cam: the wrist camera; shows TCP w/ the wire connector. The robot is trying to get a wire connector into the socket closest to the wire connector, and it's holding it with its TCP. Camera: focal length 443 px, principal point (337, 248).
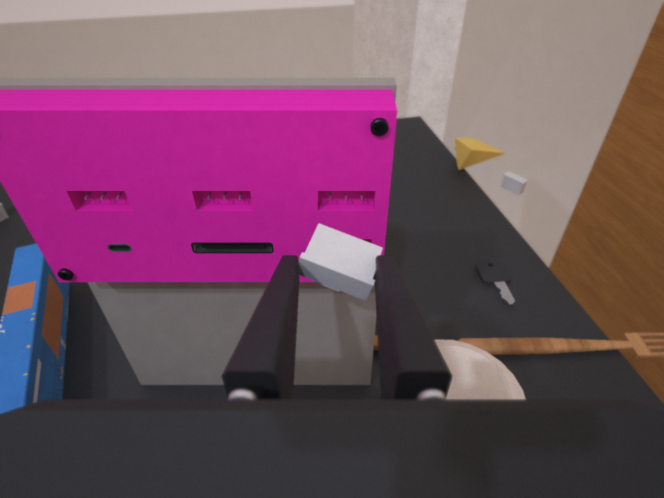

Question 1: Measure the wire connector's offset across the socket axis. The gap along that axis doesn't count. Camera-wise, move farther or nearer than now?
Farther
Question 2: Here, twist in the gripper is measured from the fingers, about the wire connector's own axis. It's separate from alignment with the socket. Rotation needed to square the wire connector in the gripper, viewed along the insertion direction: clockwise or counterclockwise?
Counterclockwise
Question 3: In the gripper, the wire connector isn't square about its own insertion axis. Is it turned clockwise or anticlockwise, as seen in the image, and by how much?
clockwise, 12°
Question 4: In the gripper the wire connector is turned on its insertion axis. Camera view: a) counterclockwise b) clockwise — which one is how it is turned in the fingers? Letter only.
b
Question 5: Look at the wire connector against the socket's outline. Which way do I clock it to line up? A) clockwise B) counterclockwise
B
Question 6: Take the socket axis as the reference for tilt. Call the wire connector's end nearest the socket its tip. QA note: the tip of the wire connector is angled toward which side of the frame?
Right
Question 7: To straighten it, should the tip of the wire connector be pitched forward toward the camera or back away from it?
The tip should be pitched back away from the camera.
